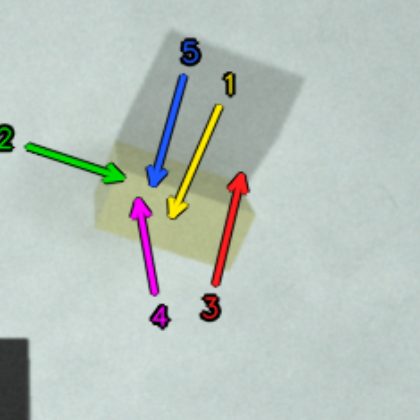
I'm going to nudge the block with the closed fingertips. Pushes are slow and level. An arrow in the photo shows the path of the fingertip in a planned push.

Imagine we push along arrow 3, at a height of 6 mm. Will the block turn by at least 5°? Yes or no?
Yes
